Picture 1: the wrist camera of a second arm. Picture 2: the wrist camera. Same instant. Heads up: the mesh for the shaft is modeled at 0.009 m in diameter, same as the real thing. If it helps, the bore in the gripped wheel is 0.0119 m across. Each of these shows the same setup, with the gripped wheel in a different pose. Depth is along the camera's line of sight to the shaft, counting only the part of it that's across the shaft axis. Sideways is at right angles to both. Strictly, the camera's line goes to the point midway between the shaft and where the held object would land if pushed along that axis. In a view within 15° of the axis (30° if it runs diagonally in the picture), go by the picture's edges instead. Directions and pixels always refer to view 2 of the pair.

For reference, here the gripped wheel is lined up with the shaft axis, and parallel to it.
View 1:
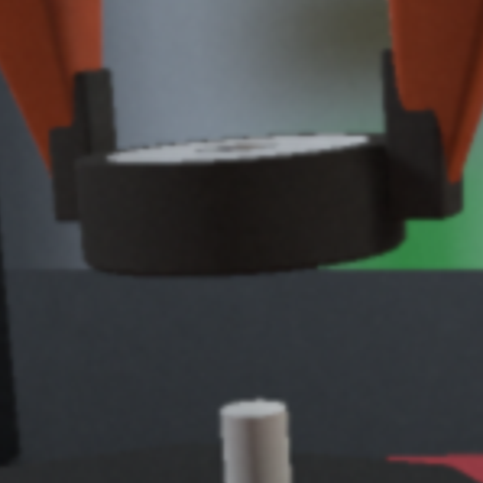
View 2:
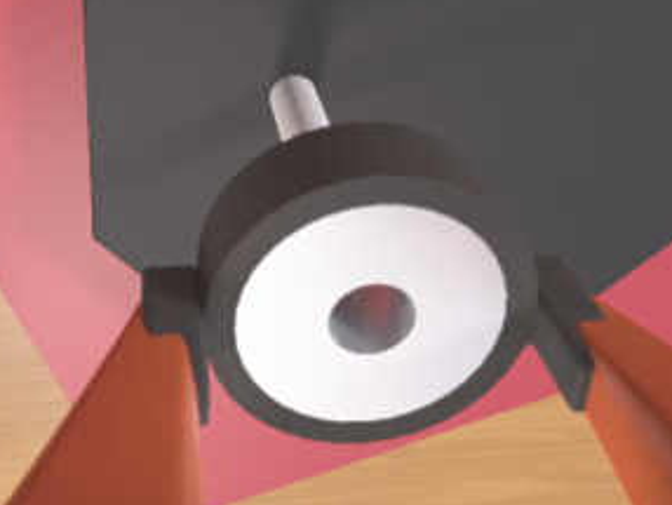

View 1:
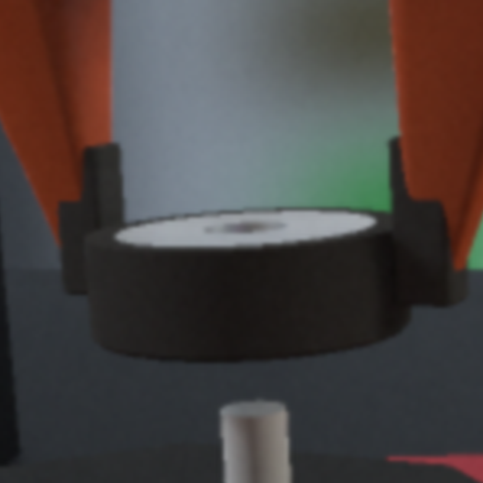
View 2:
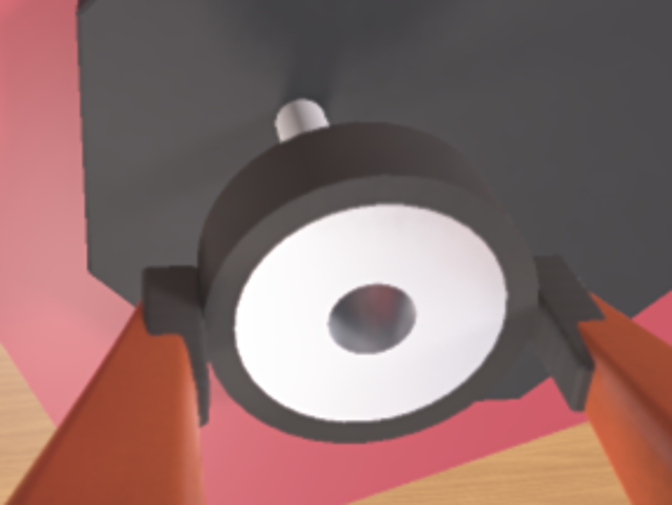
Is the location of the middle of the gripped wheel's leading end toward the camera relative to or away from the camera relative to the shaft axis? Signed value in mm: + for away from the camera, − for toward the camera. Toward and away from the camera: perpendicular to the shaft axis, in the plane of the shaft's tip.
0.5
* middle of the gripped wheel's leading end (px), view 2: [348, 252]

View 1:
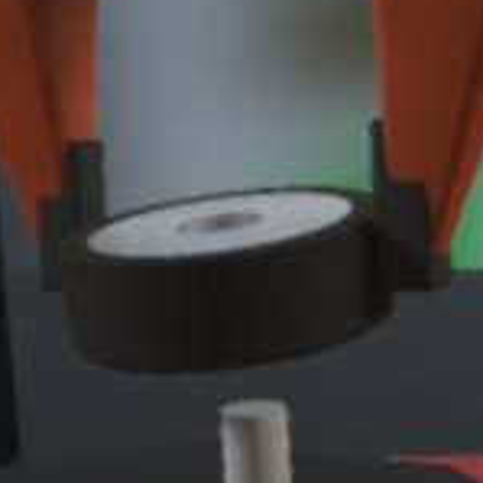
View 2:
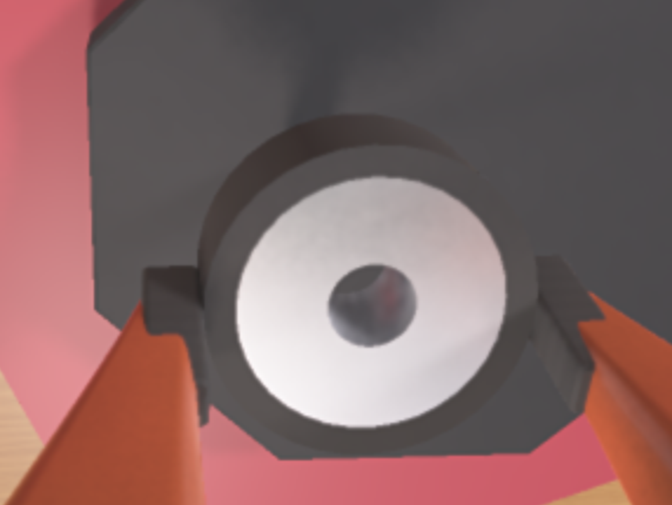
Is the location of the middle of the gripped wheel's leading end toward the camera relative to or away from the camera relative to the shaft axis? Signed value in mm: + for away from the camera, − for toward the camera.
-3.6
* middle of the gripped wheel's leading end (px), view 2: [347, 256]

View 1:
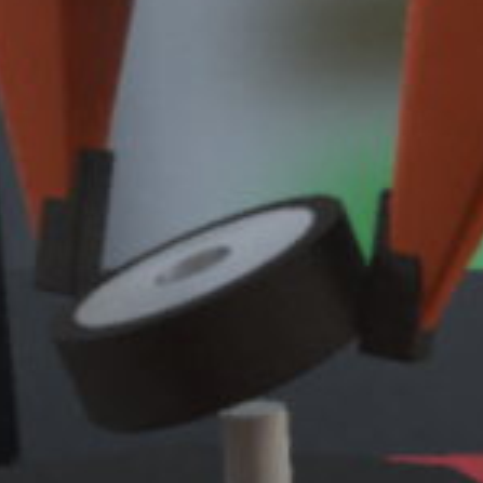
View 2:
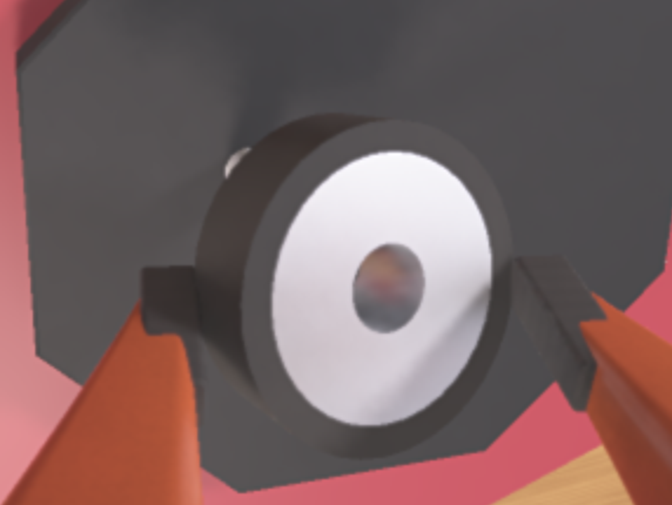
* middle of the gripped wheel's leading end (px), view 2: [327, 263]

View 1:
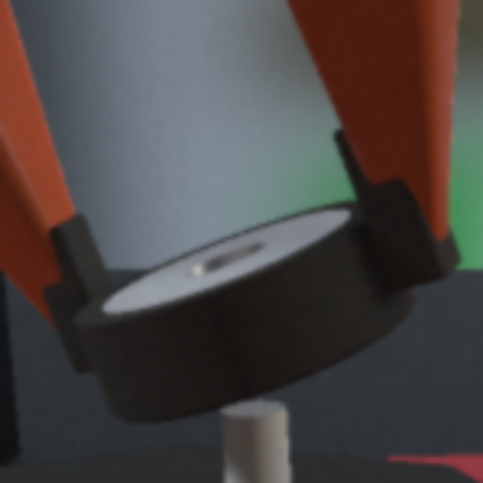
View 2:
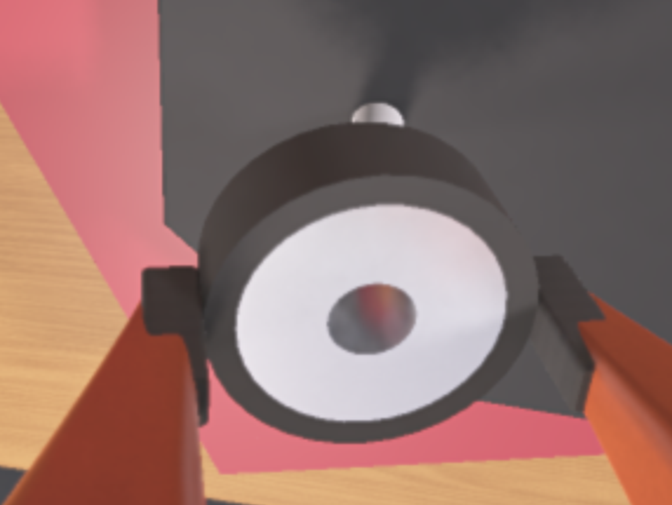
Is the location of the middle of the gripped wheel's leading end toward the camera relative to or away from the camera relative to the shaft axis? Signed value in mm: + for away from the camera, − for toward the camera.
-3.0
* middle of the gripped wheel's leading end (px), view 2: [348, 252]
